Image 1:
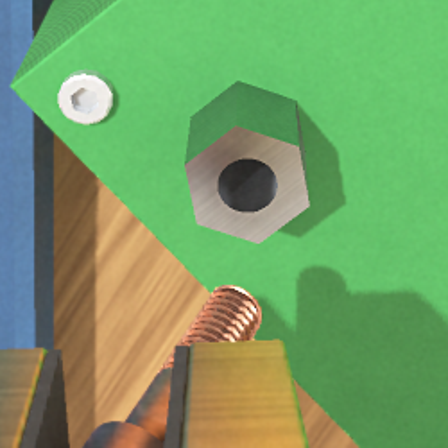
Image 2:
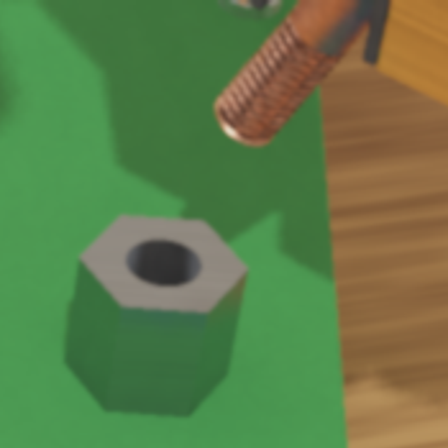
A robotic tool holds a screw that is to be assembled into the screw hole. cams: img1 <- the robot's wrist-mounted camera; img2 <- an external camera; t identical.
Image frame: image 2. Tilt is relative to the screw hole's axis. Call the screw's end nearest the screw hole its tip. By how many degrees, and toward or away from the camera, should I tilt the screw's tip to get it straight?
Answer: 7 degrees, toward the camera.
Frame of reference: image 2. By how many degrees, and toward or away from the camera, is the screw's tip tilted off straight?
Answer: 7 degrees, away from the camera.
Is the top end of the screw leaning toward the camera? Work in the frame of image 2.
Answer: Yes
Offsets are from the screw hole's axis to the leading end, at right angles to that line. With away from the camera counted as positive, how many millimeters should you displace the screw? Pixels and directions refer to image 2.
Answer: -5 mm
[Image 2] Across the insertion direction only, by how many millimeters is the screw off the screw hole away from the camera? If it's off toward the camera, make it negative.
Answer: +5 mm
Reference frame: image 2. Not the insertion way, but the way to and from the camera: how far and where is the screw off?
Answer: 5 mm too far from the camera
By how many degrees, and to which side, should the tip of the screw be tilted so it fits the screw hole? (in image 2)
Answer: 24° to the right
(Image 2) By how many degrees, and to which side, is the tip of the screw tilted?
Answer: 24° to the left
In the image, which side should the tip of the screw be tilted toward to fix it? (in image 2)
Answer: Right
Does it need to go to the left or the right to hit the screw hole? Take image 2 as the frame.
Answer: left
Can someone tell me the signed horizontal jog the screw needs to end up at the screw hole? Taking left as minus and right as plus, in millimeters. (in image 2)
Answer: -4 mm
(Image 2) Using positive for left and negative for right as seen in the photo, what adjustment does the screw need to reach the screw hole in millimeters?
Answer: +4 mm
